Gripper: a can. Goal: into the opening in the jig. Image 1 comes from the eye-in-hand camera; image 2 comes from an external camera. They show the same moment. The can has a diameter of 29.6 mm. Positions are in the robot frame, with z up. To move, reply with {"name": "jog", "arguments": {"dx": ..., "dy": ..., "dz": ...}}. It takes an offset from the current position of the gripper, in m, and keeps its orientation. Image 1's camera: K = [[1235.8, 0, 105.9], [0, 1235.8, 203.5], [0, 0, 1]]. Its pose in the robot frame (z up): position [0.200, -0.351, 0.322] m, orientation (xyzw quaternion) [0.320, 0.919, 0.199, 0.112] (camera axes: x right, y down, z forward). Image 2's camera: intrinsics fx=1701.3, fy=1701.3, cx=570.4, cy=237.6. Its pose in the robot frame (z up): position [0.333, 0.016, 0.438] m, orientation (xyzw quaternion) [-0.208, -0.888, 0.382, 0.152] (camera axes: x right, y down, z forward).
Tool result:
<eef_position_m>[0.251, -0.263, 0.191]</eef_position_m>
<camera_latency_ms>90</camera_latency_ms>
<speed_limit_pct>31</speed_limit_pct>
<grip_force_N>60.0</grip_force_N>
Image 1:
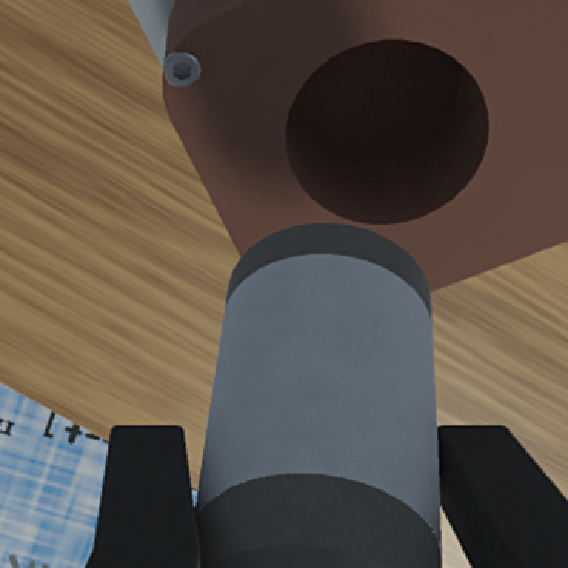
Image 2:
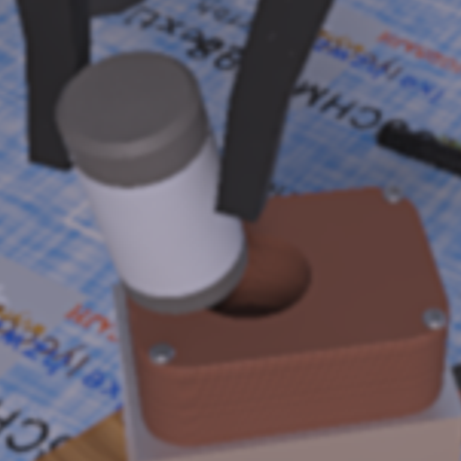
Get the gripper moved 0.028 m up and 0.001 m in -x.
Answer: {"name": "jog", "arguments": {"dx": -0.001, "dy": 0.000, "dz": 0.028}}
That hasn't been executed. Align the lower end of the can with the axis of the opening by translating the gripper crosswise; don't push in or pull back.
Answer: {"name": "jog", "arguments": {"dx": -0.019, "dy": -0.009, "dz": 0.000}}
